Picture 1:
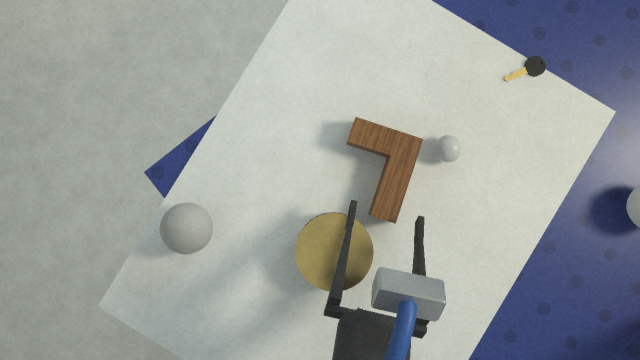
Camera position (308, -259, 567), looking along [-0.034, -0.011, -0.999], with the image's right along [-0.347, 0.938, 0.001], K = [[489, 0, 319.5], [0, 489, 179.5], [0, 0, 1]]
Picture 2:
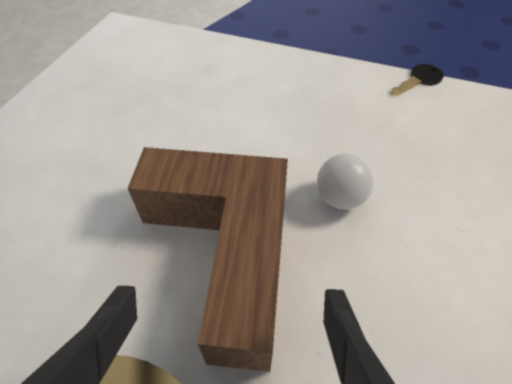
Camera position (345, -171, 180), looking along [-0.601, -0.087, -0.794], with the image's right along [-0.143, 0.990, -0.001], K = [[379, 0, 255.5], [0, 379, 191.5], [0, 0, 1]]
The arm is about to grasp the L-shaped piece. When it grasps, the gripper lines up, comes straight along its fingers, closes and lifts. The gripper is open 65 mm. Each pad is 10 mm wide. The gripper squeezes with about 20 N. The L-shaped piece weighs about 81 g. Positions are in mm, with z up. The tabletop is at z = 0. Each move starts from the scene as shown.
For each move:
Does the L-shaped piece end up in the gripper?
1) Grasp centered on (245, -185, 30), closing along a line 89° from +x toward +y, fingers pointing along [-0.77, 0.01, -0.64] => Yes.
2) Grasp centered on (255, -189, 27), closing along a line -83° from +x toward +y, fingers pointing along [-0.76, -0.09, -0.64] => Yes.
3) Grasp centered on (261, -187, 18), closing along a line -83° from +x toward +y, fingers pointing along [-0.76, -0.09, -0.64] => Yes.
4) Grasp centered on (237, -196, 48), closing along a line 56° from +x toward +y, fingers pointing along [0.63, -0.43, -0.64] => No.
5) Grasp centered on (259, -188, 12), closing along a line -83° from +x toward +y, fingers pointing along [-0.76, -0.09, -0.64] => Yes.
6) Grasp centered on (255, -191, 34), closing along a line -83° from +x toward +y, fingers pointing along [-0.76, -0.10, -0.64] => Yes.
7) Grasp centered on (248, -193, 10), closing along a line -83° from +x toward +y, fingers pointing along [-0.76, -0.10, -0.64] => Yes.
